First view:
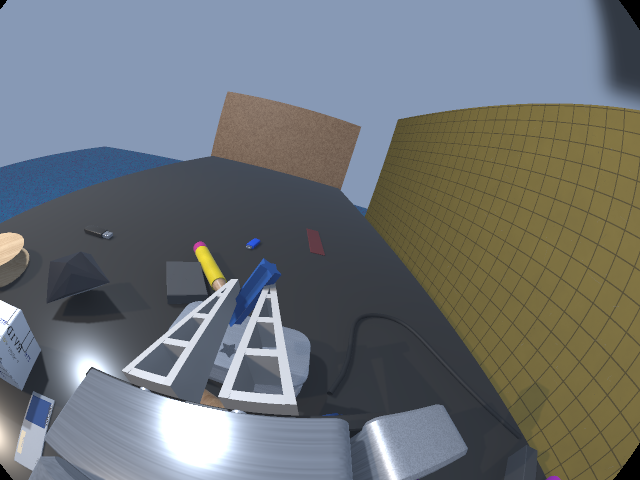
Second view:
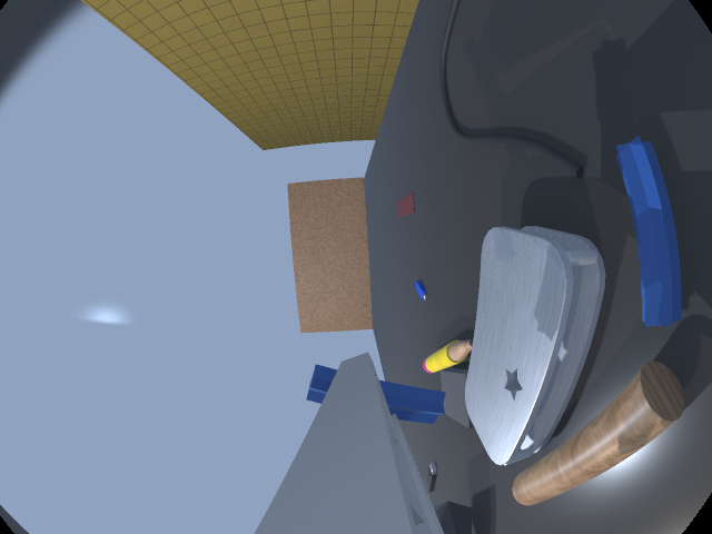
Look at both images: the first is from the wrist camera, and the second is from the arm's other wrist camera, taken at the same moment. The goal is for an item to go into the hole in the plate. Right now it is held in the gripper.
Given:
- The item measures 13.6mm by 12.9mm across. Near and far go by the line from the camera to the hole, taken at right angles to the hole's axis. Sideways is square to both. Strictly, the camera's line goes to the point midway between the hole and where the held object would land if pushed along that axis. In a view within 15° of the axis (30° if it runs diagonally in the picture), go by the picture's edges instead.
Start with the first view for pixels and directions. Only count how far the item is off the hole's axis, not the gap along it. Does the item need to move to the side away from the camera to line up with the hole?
Yes
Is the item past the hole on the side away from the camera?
No
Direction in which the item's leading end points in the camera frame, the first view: [-0.61, 0.74, 0.27]
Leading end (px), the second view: x=437, y=406
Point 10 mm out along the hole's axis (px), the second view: x=492, y=388
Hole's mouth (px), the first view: x=229, y=349
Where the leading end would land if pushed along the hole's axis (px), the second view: x=515, y=388
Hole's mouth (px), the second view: x=512, y=383
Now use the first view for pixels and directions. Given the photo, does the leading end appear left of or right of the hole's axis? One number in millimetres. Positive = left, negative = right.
+1.2
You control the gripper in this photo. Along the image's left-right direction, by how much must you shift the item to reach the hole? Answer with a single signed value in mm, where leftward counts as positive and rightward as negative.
-1.2 mm
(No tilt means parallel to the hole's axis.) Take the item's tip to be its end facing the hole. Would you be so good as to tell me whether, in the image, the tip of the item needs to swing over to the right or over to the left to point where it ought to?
It needs to swing 20.7° over to the right.
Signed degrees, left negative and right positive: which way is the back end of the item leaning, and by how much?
+20.7°
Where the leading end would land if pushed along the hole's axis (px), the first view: x=227, y=352
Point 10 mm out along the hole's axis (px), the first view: x=230, y=341
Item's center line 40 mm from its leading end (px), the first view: x=263, y=277
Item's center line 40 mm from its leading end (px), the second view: x=334, y=386
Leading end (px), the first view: x=231, y=318
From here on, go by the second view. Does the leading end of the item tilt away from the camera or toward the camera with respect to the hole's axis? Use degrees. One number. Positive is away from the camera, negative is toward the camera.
+14.4
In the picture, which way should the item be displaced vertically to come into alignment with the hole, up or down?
Up
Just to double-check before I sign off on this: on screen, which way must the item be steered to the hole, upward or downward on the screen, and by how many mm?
Upward, 2.5 mm
